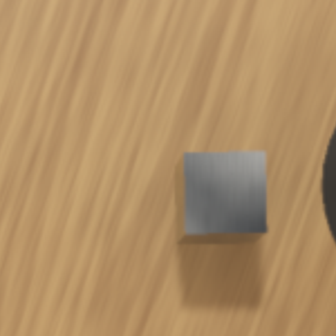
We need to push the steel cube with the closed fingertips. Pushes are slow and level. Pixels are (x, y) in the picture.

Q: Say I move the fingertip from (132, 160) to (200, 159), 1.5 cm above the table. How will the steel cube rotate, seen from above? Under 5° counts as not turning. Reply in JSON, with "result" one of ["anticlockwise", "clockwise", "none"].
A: {"result": "clockwise"}

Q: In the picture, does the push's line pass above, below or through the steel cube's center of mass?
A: Above it

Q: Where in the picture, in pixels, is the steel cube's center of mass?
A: (219, 198)

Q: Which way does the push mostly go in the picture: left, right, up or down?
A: right
